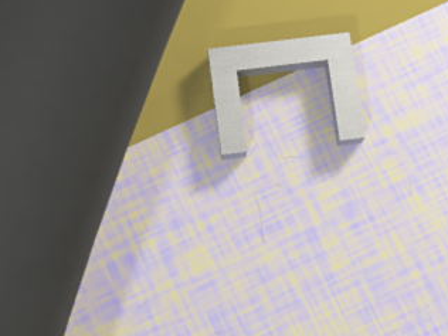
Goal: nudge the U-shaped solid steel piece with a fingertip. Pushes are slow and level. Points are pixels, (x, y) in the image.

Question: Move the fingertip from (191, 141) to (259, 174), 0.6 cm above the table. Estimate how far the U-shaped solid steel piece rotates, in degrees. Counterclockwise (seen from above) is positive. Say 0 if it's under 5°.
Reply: 27

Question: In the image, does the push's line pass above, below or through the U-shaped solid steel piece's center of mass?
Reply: Below it

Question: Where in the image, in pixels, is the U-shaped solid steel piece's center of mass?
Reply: (283, 84)
